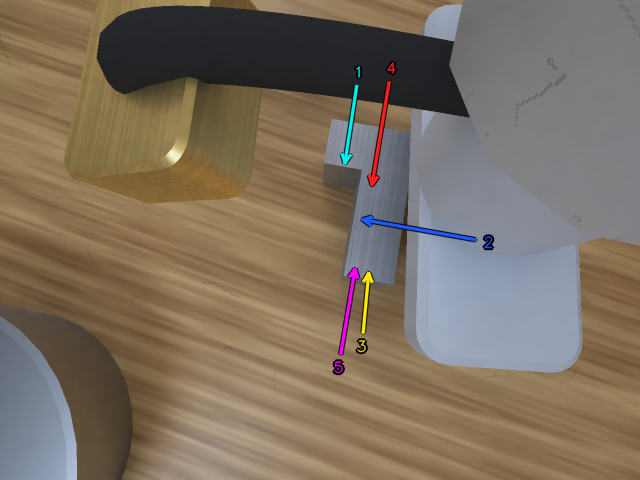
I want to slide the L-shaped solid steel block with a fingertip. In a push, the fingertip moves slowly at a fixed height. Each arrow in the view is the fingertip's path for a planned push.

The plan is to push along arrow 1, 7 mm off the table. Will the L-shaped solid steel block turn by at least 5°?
Yes
